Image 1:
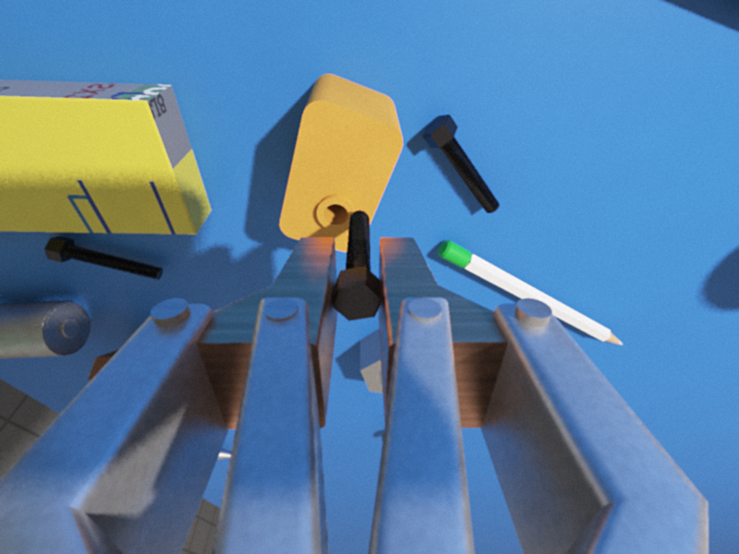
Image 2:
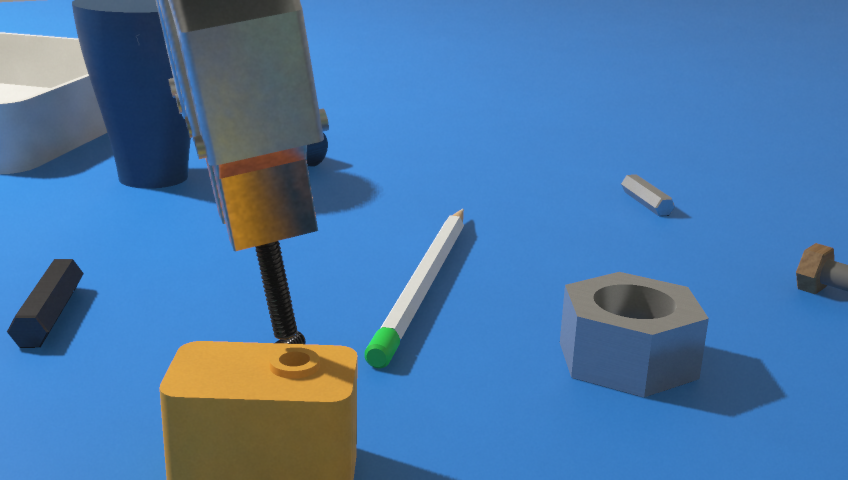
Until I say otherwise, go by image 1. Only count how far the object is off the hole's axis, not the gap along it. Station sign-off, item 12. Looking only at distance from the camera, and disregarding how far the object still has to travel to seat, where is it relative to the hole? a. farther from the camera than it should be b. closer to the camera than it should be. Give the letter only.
b
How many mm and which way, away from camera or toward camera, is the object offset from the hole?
1 mm toward the camera.
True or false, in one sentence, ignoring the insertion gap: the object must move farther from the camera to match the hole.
True, it must move farther from the camera.
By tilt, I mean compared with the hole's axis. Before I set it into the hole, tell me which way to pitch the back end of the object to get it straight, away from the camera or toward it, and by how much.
Away from the camera by 9.5°
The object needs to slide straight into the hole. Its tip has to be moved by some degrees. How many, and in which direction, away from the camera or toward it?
9.5 degrees, toward the camera.
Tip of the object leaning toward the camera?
No
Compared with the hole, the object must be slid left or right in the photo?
Left
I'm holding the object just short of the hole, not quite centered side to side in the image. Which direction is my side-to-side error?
Rightward.
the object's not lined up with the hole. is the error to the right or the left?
to the right
